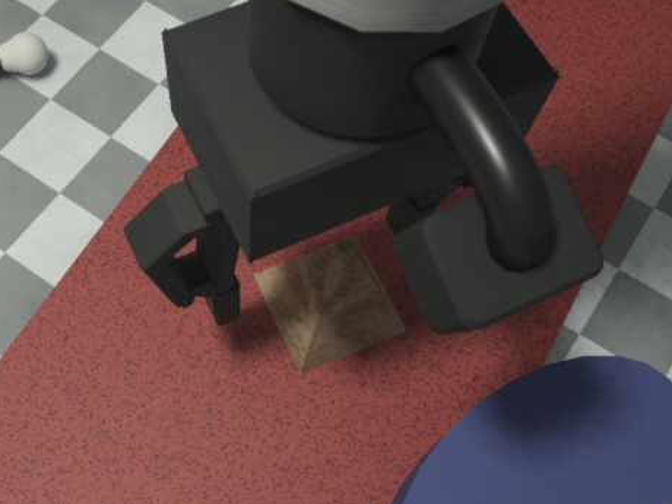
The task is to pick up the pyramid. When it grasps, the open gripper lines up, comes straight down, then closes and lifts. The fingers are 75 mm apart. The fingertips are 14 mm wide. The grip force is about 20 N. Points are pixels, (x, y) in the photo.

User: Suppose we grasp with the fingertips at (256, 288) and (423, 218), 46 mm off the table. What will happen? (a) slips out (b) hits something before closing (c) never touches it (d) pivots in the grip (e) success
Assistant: e
